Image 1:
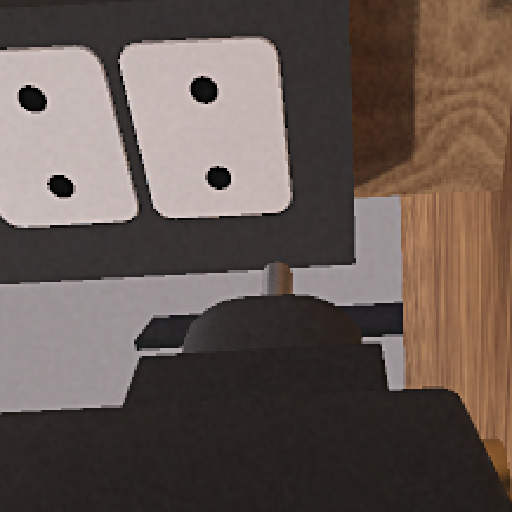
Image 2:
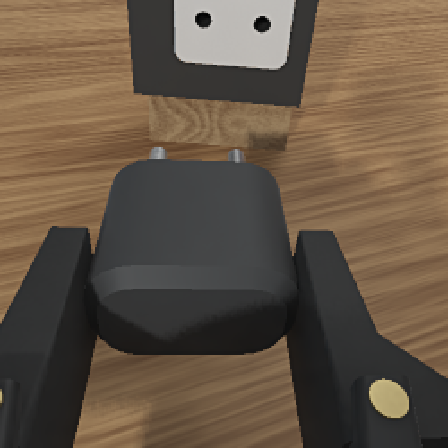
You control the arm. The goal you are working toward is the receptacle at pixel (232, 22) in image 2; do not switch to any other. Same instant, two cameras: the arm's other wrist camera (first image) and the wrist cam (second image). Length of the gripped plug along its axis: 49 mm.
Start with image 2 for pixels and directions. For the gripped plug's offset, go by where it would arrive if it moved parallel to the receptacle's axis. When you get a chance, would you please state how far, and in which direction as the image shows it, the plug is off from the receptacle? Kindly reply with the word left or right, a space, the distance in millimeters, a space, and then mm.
left 4.2 mm
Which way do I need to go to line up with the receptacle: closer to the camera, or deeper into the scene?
Closer to the camera.
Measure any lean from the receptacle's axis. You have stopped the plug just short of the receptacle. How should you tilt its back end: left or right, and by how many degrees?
Left, 5°
